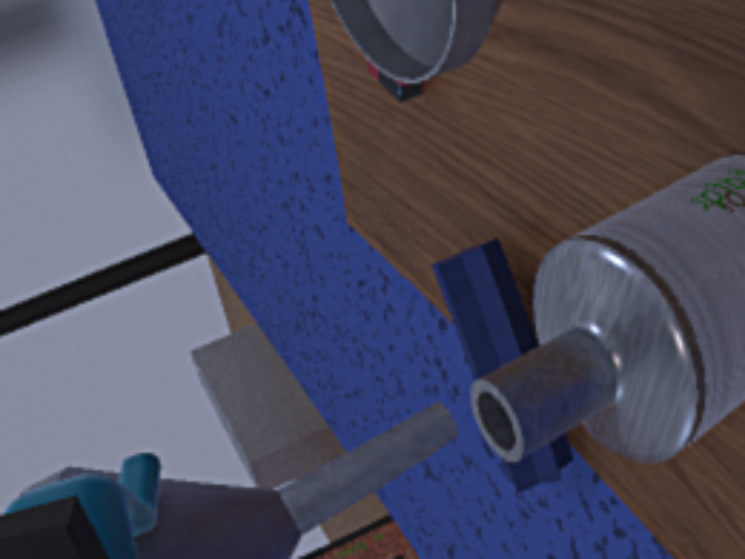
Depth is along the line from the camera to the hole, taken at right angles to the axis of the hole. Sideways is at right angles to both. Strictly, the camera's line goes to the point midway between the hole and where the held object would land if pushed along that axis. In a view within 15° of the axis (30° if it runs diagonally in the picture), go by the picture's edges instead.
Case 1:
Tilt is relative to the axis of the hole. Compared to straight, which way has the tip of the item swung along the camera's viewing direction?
Toward the camera

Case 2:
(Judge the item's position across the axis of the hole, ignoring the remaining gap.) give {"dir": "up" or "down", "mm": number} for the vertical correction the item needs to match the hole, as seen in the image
{"dir": "down", "mm": 5.5}

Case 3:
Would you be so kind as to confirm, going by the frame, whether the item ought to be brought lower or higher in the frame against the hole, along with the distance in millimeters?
Lower, 5.5 mm

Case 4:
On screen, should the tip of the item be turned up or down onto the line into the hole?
down
